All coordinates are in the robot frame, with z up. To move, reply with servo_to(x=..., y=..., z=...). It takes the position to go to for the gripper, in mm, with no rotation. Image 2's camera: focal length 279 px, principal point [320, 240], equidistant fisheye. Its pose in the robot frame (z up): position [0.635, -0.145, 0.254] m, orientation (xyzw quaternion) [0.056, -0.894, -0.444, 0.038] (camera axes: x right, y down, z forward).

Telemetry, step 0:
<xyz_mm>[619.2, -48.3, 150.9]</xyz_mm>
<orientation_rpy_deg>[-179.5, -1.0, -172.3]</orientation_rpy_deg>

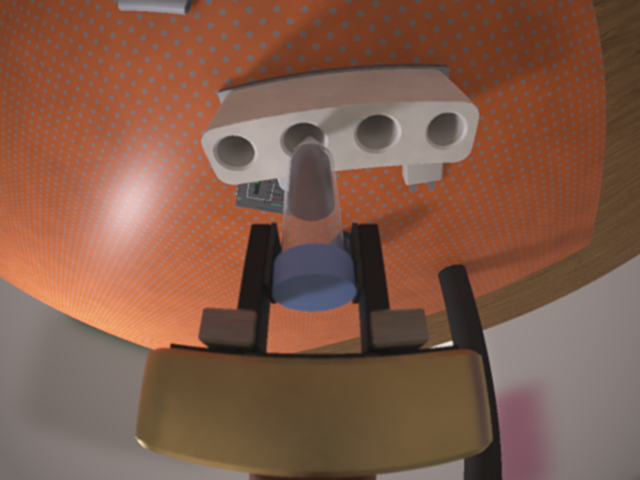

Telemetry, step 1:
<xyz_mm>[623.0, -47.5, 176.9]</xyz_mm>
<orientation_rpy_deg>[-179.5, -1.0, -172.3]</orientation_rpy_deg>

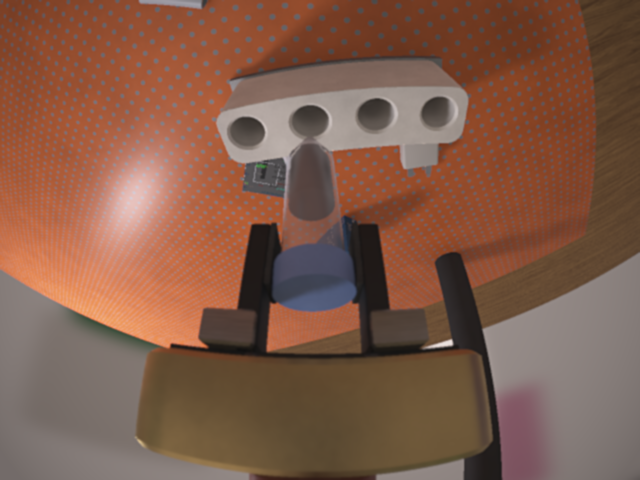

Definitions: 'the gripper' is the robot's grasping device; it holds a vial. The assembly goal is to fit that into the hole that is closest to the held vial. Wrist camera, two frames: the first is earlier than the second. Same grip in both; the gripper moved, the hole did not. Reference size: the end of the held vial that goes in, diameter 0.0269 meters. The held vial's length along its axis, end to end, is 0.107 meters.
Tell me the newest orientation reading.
[-179.5, -1.0, -172.3]
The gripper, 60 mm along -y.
servo_to(x=623.0, y=-107.5, z=176.9)
